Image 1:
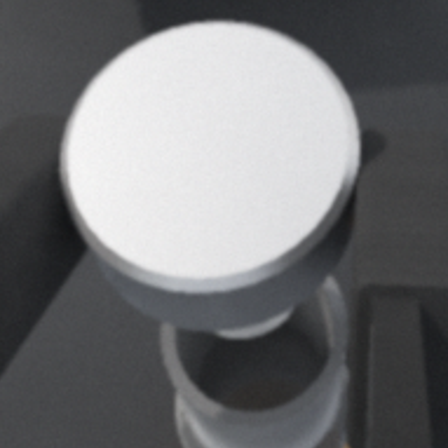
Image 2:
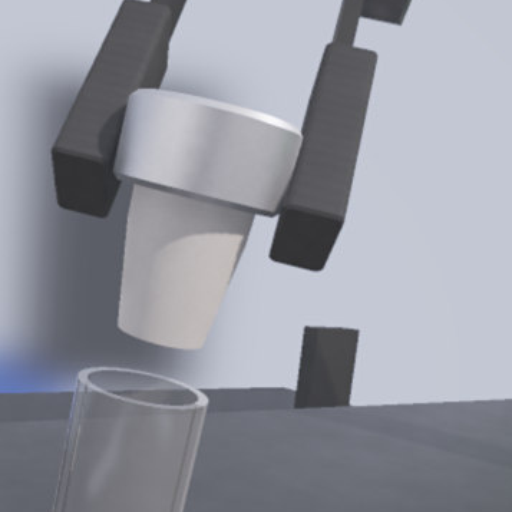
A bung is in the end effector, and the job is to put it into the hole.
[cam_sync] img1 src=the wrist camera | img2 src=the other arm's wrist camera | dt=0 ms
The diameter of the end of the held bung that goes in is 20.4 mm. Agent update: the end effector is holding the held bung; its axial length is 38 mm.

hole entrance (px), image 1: [254, 327]
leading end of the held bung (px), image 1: [242, 276]
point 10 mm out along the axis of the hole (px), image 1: [252, 307]
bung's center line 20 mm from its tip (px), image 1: [227, 214]
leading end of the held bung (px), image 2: [160, 334]
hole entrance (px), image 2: [143, 386]
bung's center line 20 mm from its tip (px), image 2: [189, 221]
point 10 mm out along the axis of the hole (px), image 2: [154, 334]
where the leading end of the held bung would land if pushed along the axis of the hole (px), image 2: [148, 392]
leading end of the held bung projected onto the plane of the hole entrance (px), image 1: [246, 300]

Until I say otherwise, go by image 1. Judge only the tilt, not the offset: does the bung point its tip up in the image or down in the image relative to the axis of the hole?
down

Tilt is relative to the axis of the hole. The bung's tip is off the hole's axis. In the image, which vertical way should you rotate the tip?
Up

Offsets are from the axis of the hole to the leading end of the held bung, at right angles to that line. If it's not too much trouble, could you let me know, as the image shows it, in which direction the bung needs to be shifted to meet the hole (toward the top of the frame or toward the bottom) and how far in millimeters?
Toward the bottom of the frame, 3.7 mm

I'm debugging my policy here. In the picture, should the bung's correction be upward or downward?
Downward

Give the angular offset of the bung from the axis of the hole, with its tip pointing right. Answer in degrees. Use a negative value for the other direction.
+3

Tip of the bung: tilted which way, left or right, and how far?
3° to the right

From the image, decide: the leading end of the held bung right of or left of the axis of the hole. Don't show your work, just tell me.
left

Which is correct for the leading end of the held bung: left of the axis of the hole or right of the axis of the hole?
left
